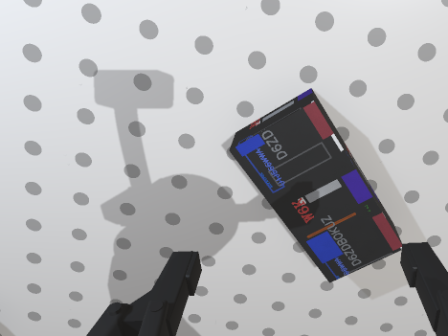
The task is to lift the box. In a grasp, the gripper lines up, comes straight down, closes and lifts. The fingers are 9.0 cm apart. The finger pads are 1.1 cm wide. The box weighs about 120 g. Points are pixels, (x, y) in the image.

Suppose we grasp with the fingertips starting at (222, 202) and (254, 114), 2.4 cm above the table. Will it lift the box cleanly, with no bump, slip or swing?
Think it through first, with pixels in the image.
Way in: clear.
The fingers overlap it by 1.4 cm from their tips.
They meet a corner or a slope.
That's too steep for friction to hold.
Answer: No.
